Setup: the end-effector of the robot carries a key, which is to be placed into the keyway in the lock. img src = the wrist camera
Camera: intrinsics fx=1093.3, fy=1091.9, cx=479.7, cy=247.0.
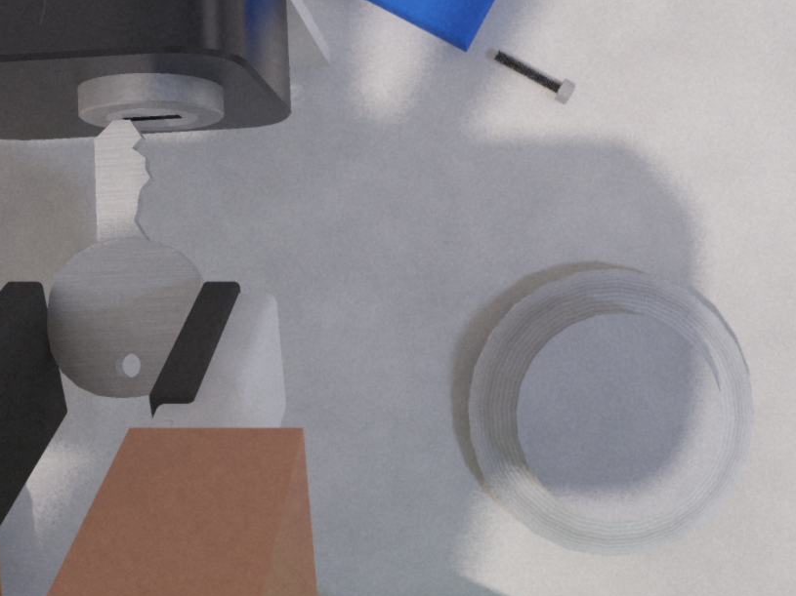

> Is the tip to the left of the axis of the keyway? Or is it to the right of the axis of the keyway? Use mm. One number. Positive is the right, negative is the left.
-4.6

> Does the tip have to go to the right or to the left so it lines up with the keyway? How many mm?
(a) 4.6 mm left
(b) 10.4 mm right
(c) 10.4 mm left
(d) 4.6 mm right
d

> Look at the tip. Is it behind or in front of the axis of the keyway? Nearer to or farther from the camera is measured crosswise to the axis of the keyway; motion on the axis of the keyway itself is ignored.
in front

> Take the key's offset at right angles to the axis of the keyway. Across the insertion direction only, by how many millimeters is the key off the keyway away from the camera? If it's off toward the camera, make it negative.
-6.2 mm

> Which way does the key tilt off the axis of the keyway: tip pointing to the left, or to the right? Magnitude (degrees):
0 degrees
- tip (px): (123, 121)
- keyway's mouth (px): (152, 117)
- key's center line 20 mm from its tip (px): (127, 242)
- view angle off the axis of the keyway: 78 degrees
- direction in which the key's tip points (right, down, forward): [-0.06, -1.00, 0.08]
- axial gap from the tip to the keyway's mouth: 1.9 mm
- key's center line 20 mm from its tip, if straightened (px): (127, 242)
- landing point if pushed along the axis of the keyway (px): (123, 110)
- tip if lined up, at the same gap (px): (153, 129)
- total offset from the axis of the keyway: 7.7 mm
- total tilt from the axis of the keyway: 0 degrees
